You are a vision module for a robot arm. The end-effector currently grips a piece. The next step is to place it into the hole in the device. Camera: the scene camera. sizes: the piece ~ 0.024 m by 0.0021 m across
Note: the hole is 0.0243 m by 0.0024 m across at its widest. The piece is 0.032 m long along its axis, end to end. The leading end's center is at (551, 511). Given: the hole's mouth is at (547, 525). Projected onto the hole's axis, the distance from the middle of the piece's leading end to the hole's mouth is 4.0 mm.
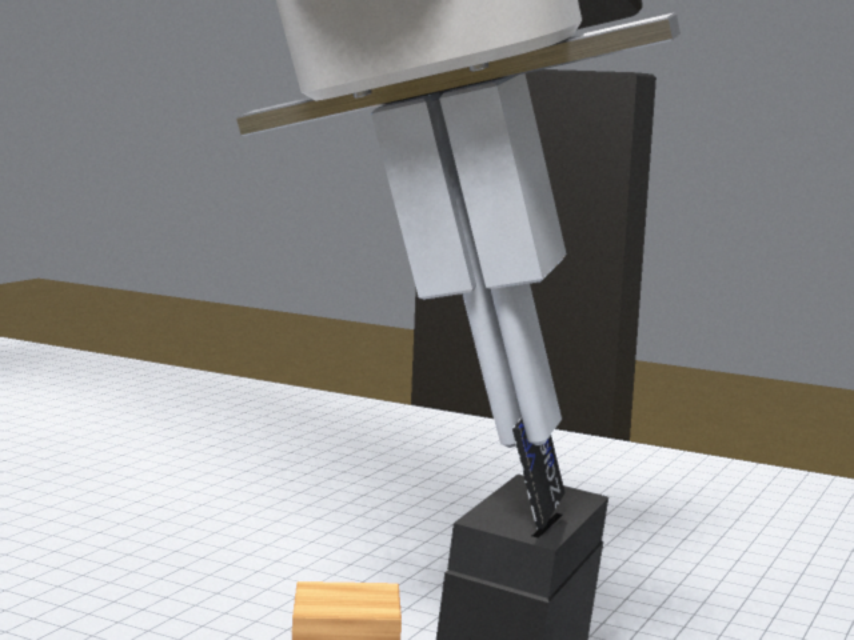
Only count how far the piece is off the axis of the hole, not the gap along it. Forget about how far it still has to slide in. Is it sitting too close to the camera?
No

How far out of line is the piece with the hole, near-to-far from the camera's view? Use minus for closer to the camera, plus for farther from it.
+1.7 mm

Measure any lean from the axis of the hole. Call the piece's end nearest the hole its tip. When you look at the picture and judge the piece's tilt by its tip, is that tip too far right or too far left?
The tip is too far right.

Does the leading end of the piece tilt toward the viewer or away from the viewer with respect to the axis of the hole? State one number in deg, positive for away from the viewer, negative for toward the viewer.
5

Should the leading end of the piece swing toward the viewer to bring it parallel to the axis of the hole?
yes

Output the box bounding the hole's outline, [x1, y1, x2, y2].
[530, 512, 563, 538]

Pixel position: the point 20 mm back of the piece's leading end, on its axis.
(536, 449)

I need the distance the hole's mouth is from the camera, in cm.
39.2 cm

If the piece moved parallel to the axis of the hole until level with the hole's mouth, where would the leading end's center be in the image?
(549, 523)

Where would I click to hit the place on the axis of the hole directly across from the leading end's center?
(549, 512)
